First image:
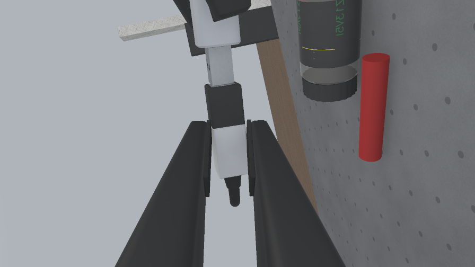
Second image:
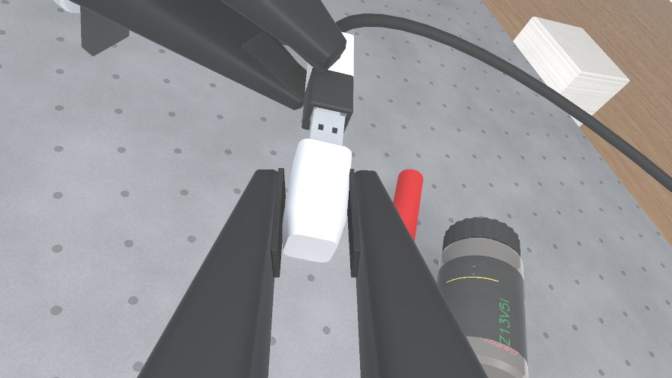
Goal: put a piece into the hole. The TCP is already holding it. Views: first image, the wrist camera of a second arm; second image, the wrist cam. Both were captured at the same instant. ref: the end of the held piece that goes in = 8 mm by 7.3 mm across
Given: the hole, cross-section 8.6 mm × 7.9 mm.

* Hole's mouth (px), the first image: [221, 84]
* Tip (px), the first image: [221, 83]
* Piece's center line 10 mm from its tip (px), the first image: [218, 51]
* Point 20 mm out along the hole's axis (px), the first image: [214, 19]
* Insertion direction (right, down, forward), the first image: [0.10, 0.96, 0.28]
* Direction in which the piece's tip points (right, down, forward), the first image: [0.09, 0.94, 0.33]
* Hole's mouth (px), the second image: [326, 120]
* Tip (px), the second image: [326, 121]
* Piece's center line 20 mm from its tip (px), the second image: [318, 184]
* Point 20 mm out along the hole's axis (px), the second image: [323, 184]
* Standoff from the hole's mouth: 0 mm
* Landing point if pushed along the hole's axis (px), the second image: [326, 120]
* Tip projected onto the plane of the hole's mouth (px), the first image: [221, 84]
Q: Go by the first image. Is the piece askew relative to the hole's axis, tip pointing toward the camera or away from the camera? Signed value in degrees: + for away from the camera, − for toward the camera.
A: 3
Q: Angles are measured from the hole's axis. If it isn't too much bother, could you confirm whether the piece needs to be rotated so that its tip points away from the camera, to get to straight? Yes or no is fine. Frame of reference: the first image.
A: No
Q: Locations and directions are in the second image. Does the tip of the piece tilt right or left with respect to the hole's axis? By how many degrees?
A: Right, 3°
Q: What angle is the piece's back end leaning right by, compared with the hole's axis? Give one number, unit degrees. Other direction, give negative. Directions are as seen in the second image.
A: -3
